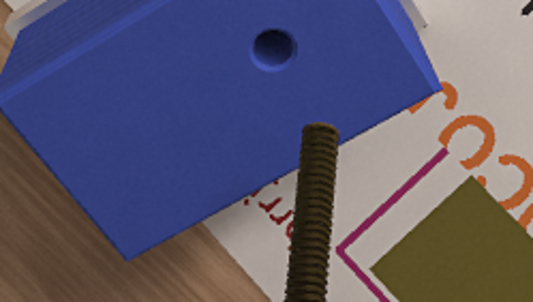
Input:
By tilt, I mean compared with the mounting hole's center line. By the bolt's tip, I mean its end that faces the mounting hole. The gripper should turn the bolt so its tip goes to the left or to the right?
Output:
So the tip goes to the left.

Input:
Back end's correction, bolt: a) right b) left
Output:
a

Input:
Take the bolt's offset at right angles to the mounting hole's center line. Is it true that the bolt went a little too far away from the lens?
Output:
Yes

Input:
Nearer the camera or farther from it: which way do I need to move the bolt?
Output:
Nearer the camera.

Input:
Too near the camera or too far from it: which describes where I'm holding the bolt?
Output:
Too far from it.

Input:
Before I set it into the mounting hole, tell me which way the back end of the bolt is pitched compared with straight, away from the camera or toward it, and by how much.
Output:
Away from the camera by 28°

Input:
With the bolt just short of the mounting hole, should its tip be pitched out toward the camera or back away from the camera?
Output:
Back away from the camera

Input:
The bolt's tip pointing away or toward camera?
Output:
toward

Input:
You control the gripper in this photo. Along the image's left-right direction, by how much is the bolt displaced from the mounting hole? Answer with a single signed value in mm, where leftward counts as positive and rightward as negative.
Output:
-6 mm

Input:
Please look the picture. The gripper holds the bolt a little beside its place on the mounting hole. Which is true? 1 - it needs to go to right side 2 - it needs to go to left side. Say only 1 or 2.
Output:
2

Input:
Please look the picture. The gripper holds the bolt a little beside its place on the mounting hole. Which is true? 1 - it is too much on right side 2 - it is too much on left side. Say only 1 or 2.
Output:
1
